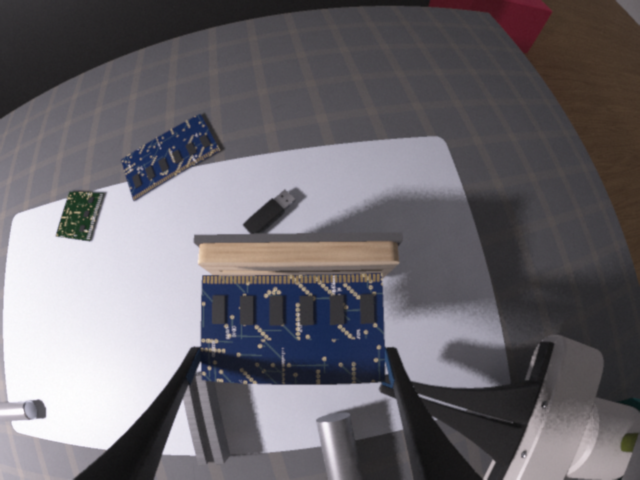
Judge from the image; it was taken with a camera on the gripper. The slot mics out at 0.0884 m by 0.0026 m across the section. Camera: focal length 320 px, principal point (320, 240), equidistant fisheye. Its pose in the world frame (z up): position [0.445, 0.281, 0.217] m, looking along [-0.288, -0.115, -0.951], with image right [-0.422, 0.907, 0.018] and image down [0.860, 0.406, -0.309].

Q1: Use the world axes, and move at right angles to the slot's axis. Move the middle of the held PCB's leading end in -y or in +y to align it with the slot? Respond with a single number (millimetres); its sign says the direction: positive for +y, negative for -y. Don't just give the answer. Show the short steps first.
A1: Move right ≈ 5.4 mm, along [-0.44, 0.90, -0.06]
Move away from the camera ≈ 20.4 mm, along [0.02, -0.05, -1.00]
y: 5.4 × 0.9 + 20.4 × -0.05 = 3.8 mm
Final answer: 3.8
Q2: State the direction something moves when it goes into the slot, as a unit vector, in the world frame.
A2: [-0.90, -0.44, 0.00]
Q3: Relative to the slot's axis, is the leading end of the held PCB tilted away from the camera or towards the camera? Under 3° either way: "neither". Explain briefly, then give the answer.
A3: If it were straight, the held PCB would be seen about 78° from end-on
It's seen about 82° from end-on
Its tail end leans 82 - 78 = 4° away from the camera, so its leading end points towards the camera
Final answer: Towards
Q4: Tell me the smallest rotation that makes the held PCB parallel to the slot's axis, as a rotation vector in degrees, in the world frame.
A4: [2, -4, 0]
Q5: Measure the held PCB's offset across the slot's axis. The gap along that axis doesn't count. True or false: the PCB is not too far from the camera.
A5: True
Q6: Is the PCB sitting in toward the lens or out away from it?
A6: in
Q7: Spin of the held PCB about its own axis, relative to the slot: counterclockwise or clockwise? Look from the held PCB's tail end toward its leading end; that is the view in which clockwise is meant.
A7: Counterclockwise
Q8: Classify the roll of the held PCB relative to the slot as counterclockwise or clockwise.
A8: Counterclockwise
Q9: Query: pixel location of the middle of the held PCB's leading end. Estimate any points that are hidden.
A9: (289, 275)
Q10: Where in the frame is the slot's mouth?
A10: (300, 271)
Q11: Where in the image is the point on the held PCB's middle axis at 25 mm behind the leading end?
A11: (290, 328)
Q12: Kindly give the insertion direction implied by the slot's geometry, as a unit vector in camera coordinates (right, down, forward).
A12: [-0.02, -0.95, 0.31]
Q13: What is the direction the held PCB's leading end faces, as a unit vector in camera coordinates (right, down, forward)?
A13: [-0.02, -0.97, 0.24]
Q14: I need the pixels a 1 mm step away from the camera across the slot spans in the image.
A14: 0.4
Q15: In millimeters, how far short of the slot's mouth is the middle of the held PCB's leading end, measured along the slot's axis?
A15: 6.3 mm
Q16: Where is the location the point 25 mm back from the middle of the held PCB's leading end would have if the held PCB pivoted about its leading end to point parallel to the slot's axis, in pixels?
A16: (289, 328)
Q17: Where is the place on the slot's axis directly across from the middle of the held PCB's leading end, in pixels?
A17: (300, 282)
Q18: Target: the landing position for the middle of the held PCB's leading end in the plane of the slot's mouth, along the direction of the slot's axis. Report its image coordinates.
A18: (289, 262)
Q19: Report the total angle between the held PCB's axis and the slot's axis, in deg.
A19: 4
